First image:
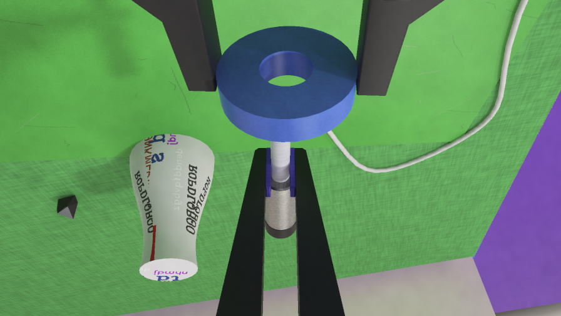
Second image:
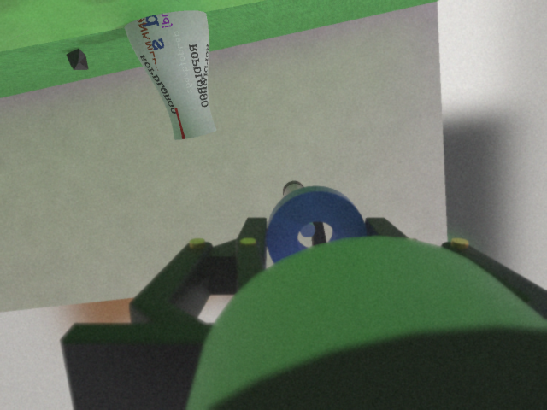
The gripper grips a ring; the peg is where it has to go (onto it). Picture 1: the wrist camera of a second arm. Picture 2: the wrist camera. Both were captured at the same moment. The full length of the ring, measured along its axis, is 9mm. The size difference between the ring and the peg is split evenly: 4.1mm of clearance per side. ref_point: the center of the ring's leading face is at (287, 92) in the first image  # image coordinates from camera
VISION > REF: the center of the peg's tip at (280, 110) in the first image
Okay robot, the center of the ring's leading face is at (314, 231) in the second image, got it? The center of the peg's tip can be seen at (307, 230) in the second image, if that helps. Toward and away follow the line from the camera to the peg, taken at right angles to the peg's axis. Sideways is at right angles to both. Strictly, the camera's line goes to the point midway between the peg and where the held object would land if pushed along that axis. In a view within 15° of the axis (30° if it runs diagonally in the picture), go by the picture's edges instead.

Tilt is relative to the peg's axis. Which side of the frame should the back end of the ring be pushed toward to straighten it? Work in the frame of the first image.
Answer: Right
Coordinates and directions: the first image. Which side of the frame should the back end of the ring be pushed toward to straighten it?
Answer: Right
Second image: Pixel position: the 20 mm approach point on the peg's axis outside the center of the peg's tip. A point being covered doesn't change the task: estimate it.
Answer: (314, 249)
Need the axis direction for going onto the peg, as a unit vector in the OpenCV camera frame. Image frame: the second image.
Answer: [-0.04, -0.28, 0.96]
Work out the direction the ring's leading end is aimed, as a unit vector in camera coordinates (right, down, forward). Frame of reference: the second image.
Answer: [0.00, -0.28, 0.96]
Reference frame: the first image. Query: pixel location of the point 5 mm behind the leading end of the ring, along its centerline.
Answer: (286, 78)
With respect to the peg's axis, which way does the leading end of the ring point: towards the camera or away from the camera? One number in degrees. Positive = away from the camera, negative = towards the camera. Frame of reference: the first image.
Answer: 0
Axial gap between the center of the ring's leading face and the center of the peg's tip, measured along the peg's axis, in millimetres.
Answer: 5.8 mm
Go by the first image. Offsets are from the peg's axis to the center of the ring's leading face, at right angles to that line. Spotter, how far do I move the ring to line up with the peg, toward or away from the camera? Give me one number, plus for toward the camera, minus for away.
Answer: +1.6 mm
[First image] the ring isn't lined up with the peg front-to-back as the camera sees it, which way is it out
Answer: back, away from the camera
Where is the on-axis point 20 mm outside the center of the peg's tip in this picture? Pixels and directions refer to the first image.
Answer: (279, 55)
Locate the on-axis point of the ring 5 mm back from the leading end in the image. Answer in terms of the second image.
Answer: (315, 236)
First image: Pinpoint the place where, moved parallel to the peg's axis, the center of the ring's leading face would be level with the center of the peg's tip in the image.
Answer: (287, 106)
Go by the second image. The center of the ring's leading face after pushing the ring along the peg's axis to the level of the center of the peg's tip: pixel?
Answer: (312, 226)
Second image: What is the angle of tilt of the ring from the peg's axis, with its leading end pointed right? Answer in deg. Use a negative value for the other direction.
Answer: 2
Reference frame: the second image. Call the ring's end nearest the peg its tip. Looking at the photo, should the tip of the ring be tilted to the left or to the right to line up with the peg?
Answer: To the left.
